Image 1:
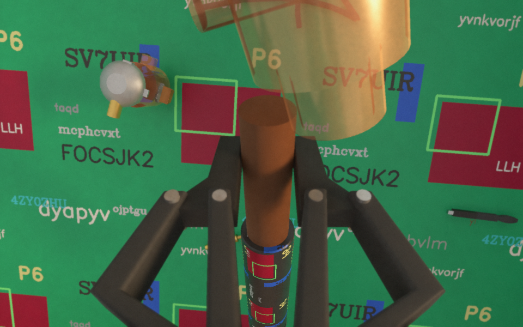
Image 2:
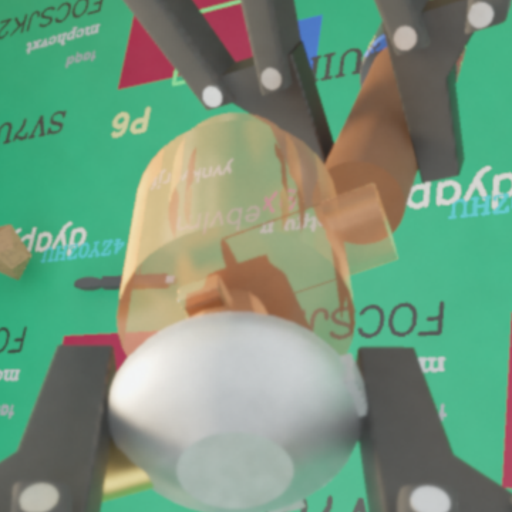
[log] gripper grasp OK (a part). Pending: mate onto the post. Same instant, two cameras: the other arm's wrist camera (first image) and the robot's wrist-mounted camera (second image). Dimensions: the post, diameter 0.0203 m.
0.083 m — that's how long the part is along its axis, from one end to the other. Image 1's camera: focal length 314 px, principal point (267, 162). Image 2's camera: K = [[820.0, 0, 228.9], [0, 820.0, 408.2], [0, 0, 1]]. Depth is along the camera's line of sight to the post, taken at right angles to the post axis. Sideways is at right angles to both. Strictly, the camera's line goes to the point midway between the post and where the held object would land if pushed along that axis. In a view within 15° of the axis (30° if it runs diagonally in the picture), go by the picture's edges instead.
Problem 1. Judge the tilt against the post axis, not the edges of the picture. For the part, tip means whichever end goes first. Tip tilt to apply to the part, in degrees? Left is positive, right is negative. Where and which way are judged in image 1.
+17°

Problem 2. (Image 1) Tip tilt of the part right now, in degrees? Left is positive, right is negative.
-17°

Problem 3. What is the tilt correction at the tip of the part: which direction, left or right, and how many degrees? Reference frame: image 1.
Left, 17°

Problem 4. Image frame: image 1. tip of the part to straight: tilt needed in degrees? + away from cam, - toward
+4°

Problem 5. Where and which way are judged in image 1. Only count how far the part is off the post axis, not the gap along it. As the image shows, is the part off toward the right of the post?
Yes

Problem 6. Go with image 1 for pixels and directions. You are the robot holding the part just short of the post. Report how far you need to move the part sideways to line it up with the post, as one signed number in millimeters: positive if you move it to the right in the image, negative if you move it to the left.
-21.6 mm

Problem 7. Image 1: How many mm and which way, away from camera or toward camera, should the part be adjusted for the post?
14.7 mm away from the camera.

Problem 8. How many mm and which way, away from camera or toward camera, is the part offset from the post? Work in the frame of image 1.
14.7 mm toward the camera.
